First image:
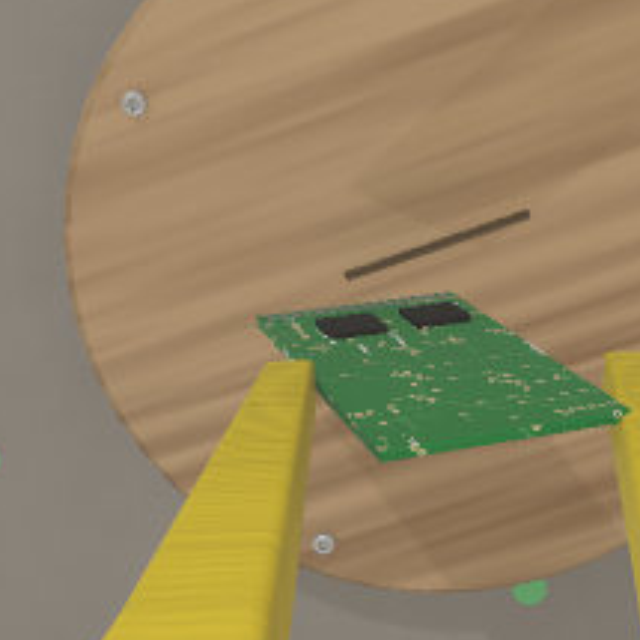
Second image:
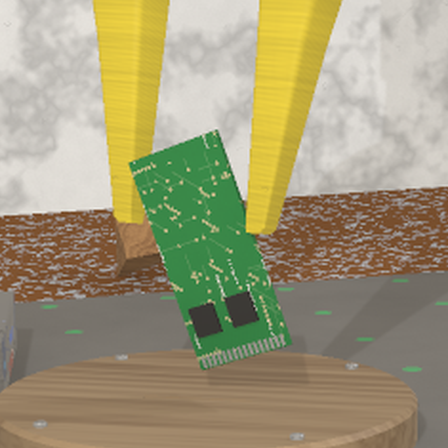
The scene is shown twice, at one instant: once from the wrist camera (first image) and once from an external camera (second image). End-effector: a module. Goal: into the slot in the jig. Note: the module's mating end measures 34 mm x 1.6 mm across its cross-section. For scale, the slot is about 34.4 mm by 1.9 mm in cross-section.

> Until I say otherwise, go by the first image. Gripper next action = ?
Swing the module's tail end 19° to the left and 6° further from the camera, pivoting on its tip. Roll it 18° anticlockwise, as seen from its tail end. Move the module 12.7 mm to the right and 8.8 mm nearer to the camera. Then slide it straight in.
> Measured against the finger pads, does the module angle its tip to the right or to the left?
left
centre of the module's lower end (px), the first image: [355, 308]
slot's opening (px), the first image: [436, 245]
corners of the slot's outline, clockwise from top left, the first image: [343, 272], [527, 208], [531, 218], [347, 281]
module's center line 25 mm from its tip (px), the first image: [401, 346]
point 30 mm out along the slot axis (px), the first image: [435, 297]
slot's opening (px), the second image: [197, 398]
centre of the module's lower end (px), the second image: [246, 357]
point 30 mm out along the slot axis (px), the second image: [195, 304]
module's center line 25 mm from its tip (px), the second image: [219, 281]
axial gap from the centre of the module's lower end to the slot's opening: 13.2 mm
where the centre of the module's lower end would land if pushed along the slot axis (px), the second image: [247, 398]
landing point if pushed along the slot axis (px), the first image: [360, 284]
